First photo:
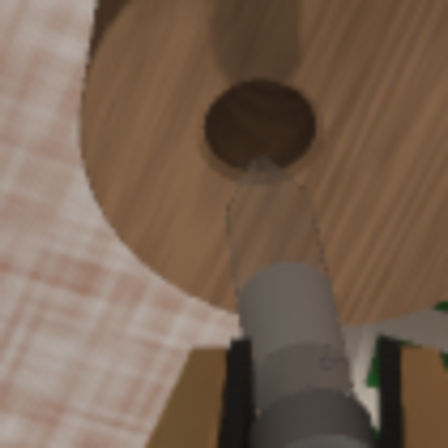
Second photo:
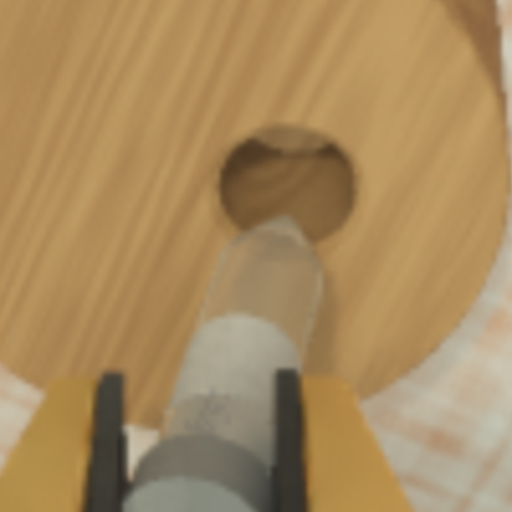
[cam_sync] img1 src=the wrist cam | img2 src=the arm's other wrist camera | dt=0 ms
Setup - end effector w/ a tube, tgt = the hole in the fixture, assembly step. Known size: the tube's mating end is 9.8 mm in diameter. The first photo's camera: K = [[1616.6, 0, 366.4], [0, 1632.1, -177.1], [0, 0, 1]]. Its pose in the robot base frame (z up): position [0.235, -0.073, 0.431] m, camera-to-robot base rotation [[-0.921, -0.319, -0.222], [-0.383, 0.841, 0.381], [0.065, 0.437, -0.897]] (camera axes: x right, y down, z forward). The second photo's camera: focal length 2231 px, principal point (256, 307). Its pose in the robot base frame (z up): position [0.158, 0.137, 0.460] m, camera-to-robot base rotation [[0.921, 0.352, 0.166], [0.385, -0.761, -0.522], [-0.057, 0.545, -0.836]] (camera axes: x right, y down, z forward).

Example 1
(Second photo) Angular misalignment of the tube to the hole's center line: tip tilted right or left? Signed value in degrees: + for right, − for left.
6
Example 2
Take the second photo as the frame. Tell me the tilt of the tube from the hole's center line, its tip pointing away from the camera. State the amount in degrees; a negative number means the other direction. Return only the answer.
-1
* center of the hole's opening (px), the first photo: (260, 132)
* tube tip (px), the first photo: (260, 164)
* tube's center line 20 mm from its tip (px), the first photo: (282, 283)
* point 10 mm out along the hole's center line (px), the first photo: (260, 187)
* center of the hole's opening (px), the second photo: (287, 194)
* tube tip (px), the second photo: (284, 226)
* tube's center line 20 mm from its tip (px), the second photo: (248, 346)
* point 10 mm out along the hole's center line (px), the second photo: (282, 249)
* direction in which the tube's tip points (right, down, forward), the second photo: [0.16, -0.54, 0.82]
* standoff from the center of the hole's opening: 0.006 m
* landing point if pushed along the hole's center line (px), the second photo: (287, 194)
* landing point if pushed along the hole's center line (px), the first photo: (260, 132)
